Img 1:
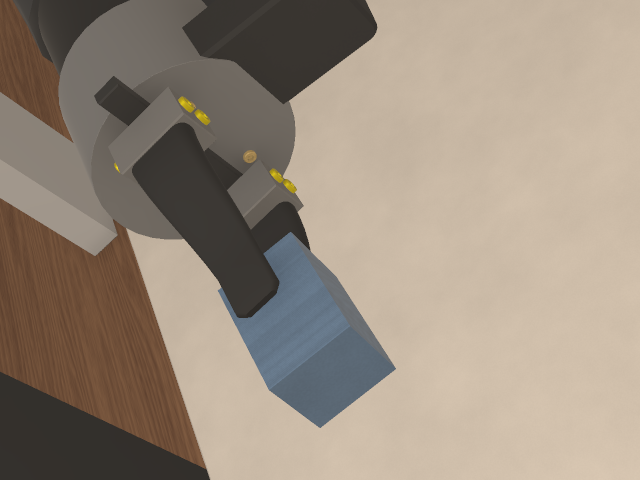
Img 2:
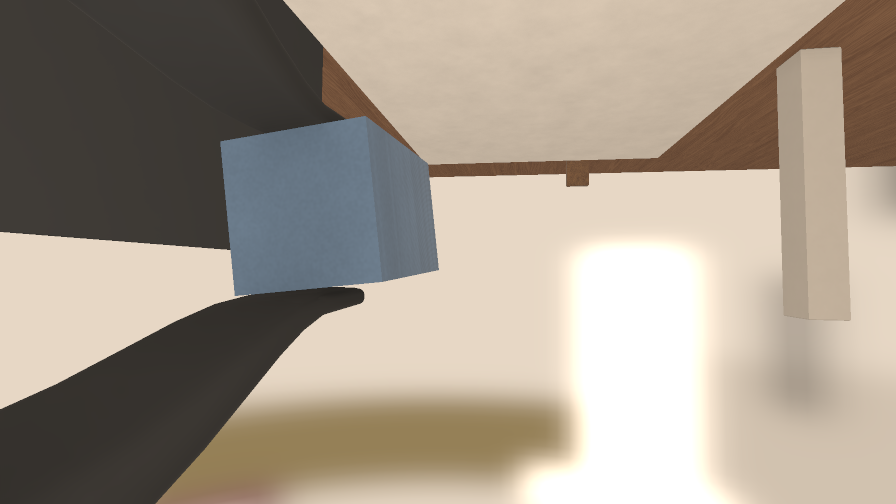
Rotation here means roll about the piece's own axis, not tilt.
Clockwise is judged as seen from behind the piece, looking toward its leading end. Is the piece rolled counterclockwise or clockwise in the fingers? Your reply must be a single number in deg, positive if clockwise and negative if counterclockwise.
-6
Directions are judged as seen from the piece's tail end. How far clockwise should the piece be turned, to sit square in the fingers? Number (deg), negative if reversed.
6
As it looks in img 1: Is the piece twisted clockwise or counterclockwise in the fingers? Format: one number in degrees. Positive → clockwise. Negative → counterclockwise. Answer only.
6
